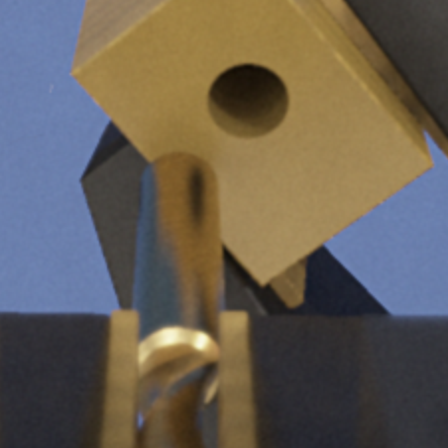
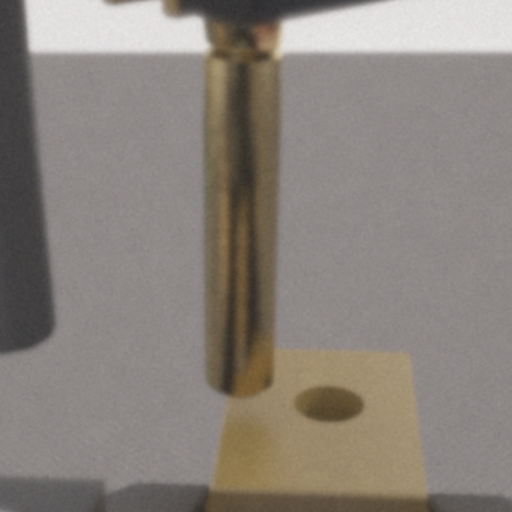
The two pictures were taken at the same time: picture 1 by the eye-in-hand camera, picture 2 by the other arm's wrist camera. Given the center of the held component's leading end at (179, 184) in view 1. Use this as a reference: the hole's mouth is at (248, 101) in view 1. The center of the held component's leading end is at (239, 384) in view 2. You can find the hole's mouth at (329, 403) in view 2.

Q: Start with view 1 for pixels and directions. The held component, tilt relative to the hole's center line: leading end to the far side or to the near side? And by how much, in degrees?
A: Far side, 1 degree
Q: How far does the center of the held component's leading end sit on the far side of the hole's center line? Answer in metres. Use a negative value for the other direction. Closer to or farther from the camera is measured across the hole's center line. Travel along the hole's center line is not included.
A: 0.0055
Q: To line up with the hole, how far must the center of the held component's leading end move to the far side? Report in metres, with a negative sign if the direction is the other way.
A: -0.0055
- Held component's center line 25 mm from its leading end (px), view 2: (242, 75)
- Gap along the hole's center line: 0.0023 m
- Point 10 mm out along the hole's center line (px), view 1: (251, 157)
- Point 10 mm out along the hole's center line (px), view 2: (332, 294)
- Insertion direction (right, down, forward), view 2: [0.00, 0.89, 0.45]
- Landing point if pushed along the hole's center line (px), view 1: (179, 171)
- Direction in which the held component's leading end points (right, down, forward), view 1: [0.07, -0.34, 0.94]
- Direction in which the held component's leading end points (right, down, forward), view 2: [-0.02, 0.89, 0.46]
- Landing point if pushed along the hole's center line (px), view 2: (239, 408)
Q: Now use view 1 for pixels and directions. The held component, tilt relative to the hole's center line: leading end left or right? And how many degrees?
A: Left, 1 degree
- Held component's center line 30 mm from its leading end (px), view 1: (178, 404)
